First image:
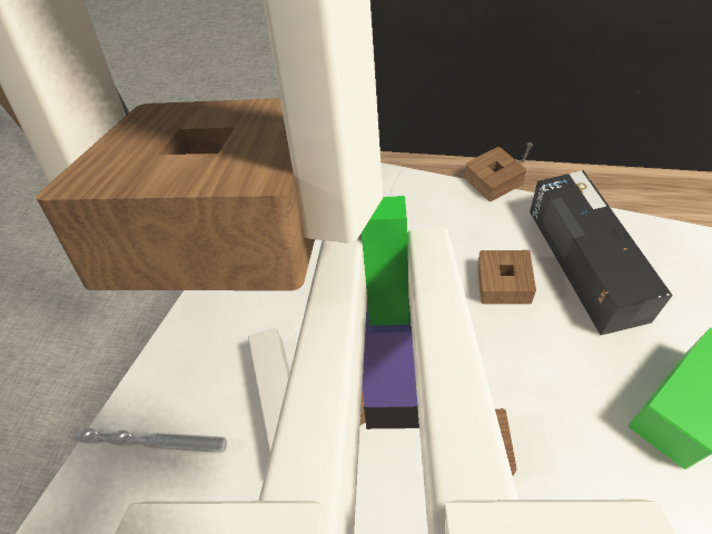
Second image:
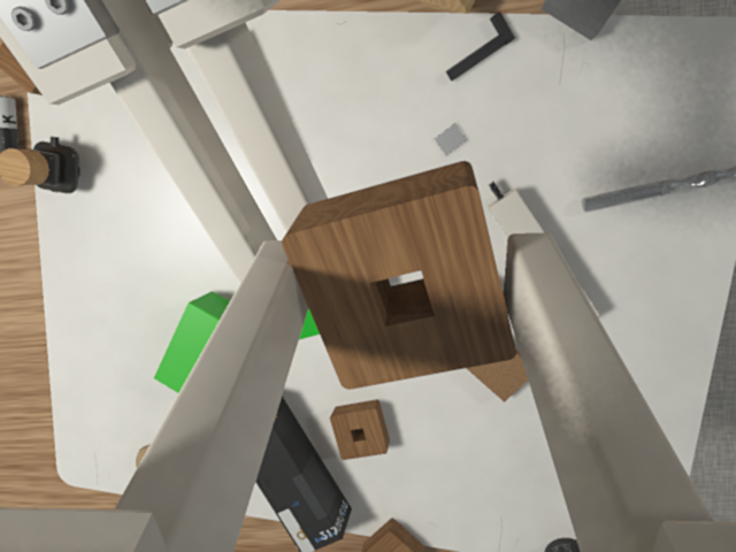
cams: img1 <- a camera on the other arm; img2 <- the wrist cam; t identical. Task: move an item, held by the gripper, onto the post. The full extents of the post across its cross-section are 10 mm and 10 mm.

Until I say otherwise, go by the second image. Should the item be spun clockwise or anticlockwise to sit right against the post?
anticlockwise
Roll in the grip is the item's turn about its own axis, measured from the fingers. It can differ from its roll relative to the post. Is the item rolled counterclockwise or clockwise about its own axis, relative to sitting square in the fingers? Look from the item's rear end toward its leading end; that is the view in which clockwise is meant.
Counterclockwise
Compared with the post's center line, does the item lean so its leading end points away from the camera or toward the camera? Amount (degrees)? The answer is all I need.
Away, 1 deg
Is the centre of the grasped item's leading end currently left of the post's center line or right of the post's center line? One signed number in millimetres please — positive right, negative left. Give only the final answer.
+22
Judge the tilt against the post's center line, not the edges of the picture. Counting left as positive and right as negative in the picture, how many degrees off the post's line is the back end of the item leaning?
2°
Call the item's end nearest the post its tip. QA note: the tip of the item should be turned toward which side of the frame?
Left
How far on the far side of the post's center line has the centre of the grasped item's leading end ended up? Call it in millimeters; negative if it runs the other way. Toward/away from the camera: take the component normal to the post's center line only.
-27
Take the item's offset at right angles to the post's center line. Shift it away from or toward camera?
Away
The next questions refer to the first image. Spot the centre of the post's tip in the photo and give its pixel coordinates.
[383, 207]
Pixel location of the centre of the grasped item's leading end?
[222, 226]
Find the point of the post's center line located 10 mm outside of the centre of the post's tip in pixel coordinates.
[380, 166]
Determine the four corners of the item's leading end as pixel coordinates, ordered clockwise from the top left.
[165, 180], [330, 176], [302, 291], [80, 291]
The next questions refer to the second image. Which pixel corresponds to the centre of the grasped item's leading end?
[406, 261]
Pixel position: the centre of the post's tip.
[304, 322]
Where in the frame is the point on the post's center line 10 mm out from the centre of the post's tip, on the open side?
[296, 344]
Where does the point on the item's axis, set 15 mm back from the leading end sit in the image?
[403, 290]
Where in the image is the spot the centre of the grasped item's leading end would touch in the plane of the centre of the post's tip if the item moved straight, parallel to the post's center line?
[406, 254]
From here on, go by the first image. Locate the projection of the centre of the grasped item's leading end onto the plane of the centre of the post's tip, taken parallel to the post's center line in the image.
[226, 241]
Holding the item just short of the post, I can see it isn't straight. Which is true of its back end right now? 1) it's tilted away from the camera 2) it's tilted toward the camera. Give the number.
2
